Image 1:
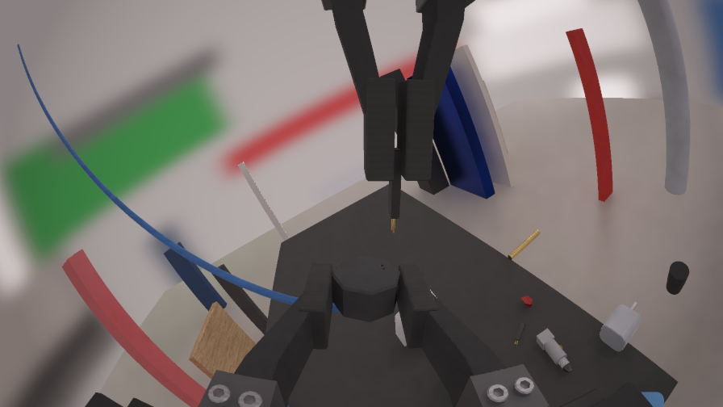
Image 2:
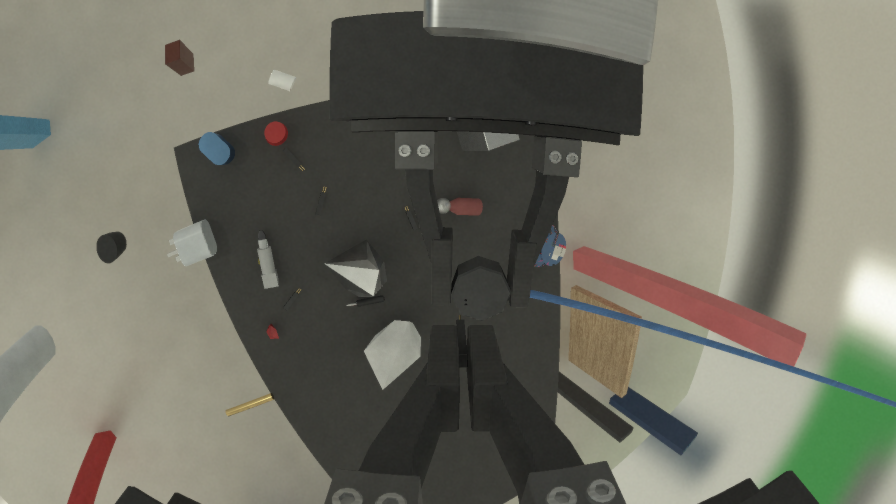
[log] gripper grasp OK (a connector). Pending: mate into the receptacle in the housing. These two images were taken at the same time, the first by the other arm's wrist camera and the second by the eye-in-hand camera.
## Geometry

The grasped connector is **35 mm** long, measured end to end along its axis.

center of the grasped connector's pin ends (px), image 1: (392, 230)
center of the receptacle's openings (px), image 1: (382, 266)
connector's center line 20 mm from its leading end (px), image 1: (394, 185)
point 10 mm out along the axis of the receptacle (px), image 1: (384, 247)
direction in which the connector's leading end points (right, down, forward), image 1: [0.01, 0.93, 0.36]
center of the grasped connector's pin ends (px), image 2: (459, 318)
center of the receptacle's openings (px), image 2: (465, 302)
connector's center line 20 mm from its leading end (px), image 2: (461, 340)
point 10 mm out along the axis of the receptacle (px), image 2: (466, 311)
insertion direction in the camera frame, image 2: [0.04, -0.32, 0.95]
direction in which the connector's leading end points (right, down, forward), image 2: [0.00, -0.26, 0.96]
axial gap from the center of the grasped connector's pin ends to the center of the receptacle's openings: 18.8 mm
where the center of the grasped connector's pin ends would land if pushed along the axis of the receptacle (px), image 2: (460, 299)
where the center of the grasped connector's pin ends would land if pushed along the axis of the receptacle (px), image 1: (389, 268)
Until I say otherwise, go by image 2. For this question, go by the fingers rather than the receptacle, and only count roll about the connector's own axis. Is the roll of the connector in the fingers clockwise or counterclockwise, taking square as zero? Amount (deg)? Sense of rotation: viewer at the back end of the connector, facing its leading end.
Unclear from this view: probably between 10 degrees clockwise and 28 degrees counterclockwise. I'd look again from closer, or from another side.
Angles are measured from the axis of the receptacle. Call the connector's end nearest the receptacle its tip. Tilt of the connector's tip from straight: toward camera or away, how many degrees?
Away, 3°
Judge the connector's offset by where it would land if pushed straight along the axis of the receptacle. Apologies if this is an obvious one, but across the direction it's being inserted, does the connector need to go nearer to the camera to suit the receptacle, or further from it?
further
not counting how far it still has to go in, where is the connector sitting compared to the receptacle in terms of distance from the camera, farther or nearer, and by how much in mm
nearer, 1.6 mm
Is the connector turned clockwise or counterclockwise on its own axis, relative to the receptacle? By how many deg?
Unclear from this view: probably between 17 degrees clockwise and 21 degrees counterclockwise. A closer look or another angle would help.
